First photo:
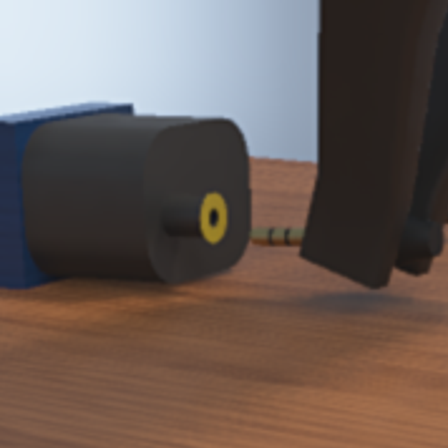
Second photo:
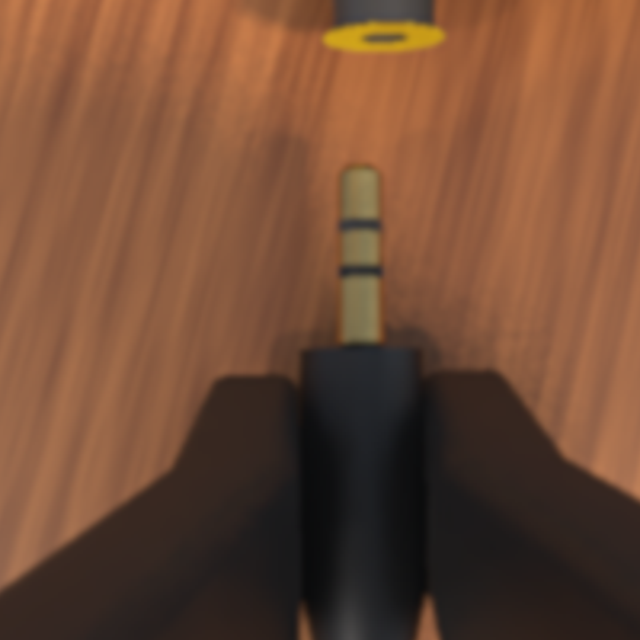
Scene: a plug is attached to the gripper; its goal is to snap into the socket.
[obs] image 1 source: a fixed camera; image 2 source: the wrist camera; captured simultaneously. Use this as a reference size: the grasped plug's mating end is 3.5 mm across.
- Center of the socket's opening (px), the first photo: (213, 217)
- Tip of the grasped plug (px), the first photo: (252, 236)
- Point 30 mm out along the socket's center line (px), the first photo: (354, 224)
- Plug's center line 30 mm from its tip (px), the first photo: (394, 239)
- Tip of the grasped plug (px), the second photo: (359, 166)
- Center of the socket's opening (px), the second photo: (384, 37)
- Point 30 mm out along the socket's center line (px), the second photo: (394, 437)
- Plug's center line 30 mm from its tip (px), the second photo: (363, 569)
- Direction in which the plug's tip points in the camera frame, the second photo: [-0.01, -0.98, 0.19]
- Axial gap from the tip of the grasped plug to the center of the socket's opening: 10 mm
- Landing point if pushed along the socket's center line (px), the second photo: (356, 46)
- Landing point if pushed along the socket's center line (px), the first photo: (208, 234)
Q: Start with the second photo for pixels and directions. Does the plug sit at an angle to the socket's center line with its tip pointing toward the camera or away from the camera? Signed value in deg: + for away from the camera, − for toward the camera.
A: +2
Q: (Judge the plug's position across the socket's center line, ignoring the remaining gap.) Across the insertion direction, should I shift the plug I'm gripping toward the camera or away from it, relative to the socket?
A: I should shift it toward the camera.
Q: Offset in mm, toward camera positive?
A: -3 mm
